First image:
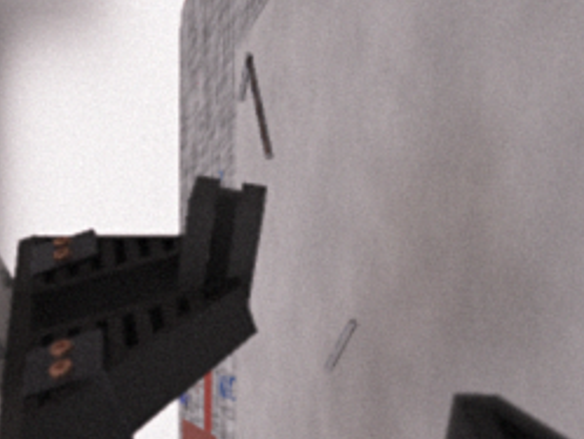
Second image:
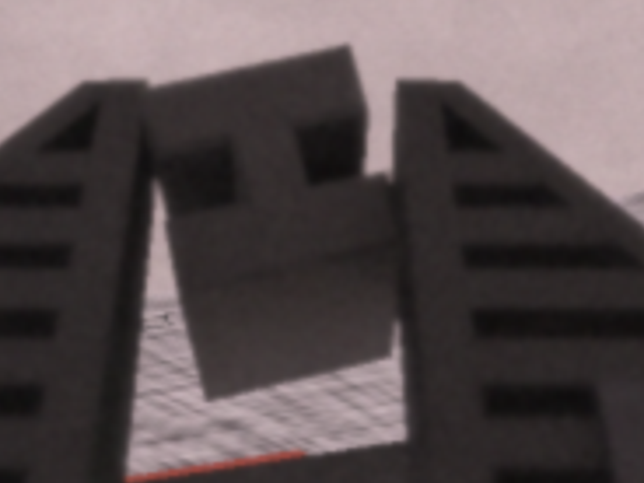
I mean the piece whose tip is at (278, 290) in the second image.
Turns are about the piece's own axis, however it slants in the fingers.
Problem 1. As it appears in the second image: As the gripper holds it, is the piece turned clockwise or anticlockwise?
Anticlockwise

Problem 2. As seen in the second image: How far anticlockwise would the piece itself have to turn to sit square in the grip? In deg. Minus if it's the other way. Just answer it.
-13

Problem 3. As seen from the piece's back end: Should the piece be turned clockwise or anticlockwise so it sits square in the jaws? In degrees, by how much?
Clockwise, 13°
